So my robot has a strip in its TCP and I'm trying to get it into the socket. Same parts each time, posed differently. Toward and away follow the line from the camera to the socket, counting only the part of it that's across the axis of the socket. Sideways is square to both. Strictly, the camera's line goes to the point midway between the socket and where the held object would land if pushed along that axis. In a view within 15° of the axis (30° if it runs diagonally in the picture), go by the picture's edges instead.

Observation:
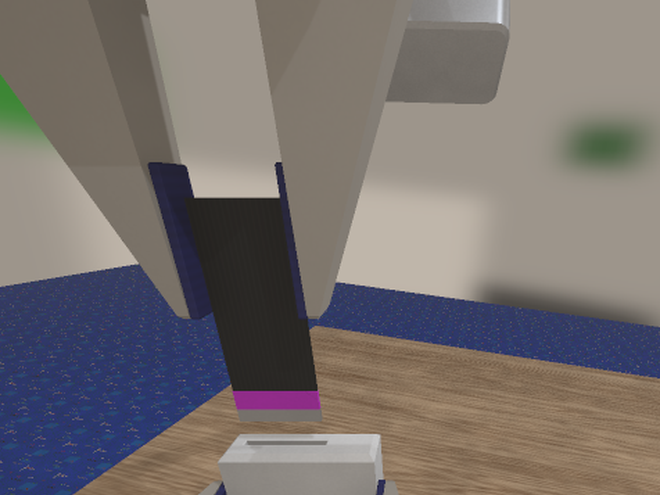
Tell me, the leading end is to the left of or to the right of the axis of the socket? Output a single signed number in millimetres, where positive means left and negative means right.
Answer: 0.0
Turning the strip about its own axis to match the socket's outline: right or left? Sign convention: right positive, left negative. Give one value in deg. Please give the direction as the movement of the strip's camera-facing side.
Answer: 0.0
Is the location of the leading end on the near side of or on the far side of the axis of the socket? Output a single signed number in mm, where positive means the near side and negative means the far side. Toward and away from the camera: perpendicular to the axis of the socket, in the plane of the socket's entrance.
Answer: 0.0
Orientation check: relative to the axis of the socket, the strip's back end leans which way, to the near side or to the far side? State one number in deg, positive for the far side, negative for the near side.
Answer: 0.0
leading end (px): (281, 420)
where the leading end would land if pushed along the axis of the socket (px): (285, 442)

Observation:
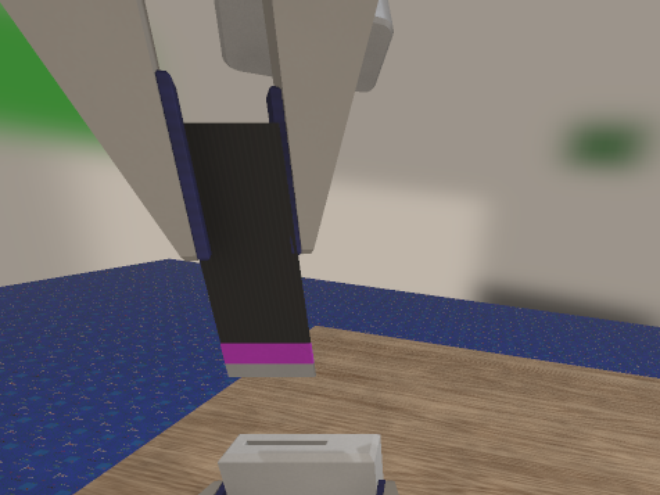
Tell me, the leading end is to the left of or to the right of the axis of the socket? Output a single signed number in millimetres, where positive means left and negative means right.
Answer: 0.0
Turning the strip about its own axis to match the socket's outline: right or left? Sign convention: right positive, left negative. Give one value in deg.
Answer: 0.0
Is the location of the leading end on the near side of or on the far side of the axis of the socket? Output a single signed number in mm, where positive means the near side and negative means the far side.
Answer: 0.0
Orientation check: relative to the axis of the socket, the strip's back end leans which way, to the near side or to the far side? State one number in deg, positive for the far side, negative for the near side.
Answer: 0.0
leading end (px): (272, 376)
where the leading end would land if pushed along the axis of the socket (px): (285, 442)
